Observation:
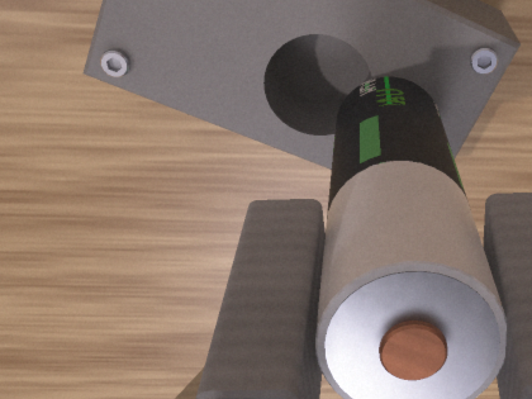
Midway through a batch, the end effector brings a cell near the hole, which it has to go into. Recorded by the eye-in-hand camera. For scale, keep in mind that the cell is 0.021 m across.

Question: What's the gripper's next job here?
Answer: Tilt the cell's tail end 6° further from the camera, pivoting on its tip. Shift the cell 14.1 mm to the left and 6.9 mm nearer to the camera. Then slide it straight in.
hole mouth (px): (318, 86)
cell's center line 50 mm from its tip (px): (402, 253)
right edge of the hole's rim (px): (372, 89)
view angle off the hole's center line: 23°
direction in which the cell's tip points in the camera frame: [-0.04, -0.41, 0.91]
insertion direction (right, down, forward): [-0.03, -0.50, 0.87]
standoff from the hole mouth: 2.6 mm
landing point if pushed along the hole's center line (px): (388, 121)
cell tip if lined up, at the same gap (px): (317, 92)
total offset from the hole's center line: 15.7 mm
